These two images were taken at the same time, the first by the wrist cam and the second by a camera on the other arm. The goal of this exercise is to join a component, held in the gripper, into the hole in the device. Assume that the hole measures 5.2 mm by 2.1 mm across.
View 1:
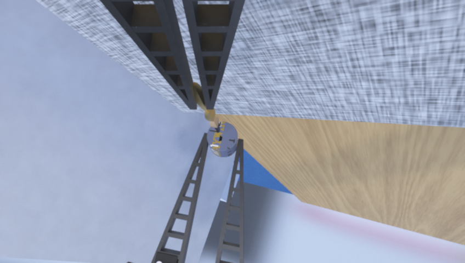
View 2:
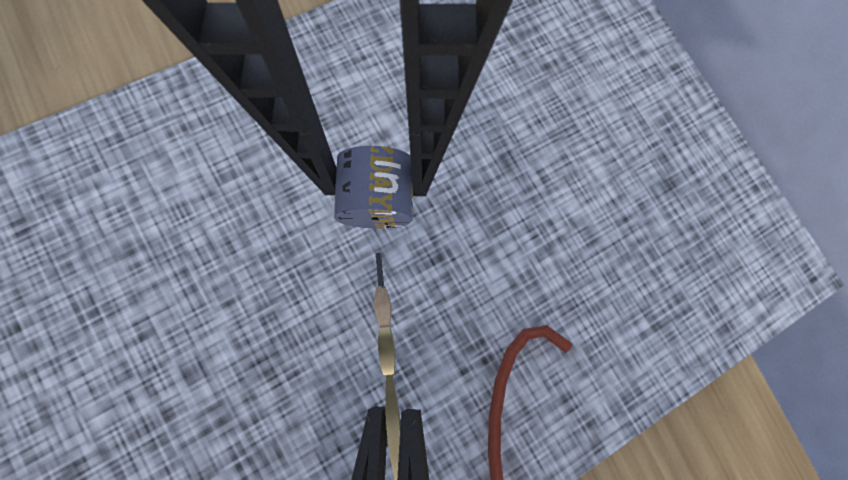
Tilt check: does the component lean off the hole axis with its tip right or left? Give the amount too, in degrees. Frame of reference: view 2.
7° left

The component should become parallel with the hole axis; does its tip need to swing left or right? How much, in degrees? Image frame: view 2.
7° right

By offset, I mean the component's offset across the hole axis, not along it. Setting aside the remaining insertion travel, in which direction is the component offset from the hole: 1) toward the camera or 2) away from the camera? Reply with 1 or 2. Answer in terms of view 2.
2

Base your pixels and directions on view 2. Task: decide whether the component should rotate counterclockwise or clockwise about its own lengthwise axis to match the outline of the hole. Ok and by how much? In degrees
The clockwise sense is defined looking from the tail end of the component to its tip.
Hard to tell from this view: probably between 22° clockwise and 12° counterclockwise. I'd look again from closer, or from another side.

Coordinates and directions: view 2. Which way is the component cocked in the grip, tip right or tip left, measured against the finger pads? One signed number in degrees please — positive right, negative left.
-9
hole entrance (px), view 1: (220, 138)
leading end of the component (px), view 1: (219, 130)
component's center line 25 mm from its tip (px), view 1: (212, 117)
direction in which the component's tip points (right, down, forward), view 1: [0.15, 0.36, 0.92]
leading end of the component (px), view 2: (378, 253)
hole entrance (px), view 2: (374, 218)
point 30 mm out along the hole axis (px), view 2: (371, 313)
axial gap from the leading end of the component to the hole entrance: 10.8 mm
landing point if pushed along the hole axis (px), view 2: (379, 220)
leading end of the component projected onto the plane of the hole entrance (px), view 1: (220, 135)

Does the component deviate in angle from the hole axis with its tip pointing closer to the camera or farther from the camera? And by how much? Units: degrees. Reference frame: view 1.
3° closer

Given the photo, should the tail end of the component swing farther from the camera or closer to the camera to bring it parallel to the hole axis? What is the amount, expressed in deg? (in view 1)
3° closer
